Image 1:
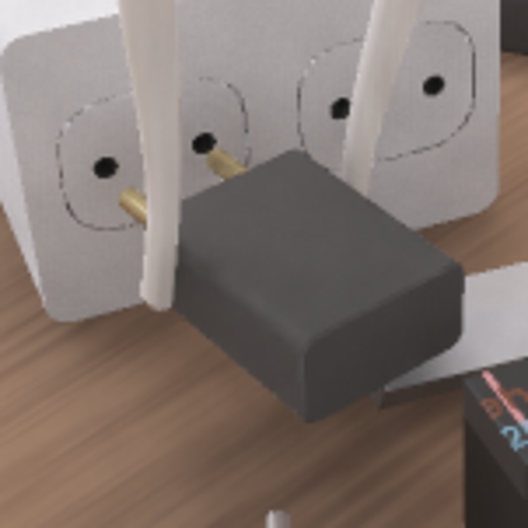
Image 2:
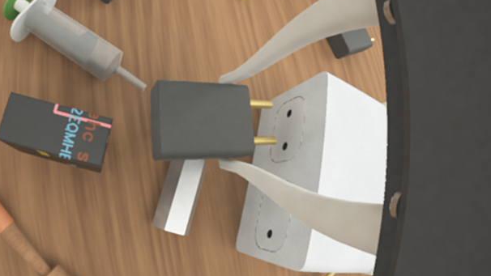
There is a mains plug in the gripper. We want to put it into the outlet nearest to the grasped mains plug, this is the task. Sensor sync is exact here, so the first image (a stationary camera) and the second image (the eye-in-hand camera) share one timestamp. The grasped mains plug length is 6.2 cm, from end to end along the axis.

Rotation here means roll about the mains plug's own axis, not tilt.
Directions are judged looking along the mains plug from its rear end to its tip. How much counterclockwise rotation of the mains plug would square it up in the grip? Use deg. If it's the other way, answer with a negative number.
-11

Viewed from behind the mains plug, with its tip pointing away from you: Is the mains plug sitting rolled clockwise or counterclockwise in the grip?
Counterclockwise

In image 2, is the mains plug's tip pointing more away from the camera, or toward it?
Away

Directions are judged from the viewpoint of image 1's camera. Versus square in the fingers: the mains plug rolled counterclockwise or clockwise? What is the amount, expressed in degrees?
Counterclockwise, 11 degrees

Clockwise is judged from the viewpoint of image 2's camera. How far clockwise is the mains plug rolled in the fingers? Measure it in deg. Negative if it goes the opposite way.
-11
